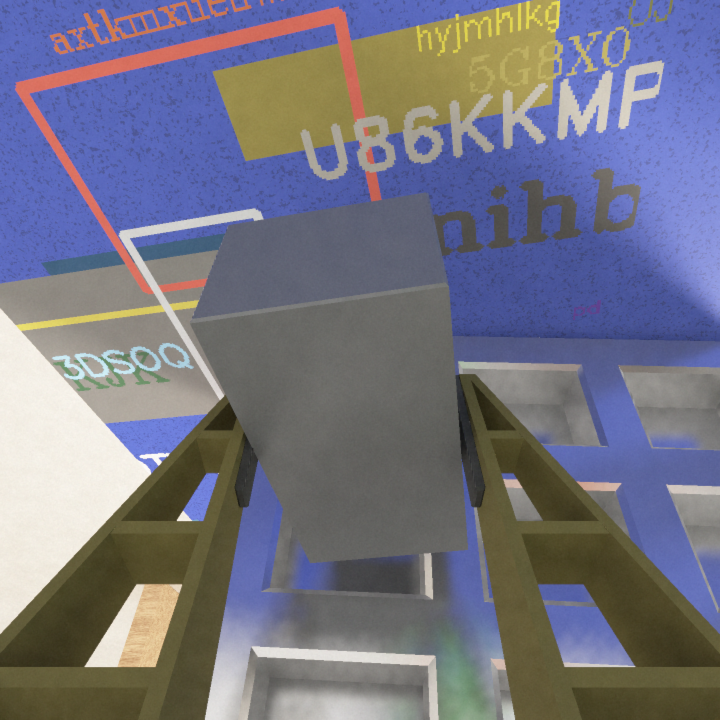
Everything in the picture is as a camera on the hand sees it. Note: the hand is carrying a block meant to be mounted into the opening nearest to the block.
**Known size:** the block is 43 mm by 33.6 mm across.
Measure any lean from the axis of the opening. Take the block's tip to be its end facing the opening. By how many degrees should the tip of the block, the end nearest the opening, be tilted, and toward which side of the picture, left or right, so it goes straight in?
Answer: 9° to the left

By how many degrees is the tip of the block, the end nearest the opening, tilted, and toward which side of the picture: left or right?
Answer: 9° to the right

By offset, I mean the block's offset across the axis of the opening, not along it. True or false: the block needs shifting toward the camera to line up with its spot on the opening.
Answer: True

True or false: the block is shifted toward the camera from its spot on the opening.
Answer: False

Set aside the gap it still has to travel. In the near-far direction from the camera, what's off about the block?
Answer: It's too far from the camera.

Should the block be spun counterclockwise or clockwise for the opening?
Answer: Clockwise

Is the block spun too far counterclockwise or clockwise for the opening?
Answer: Counterclockwise

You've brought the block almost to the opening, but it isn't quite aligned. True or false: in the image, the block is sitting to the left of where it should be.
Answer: False

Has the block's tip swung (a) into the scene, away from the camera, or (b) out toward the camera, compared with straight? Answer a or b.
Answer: b

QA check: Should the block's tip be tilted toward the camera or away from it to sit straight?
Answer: The tip should be tilted 4° away from the camera.

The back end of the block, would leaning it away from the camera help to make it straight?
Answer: No
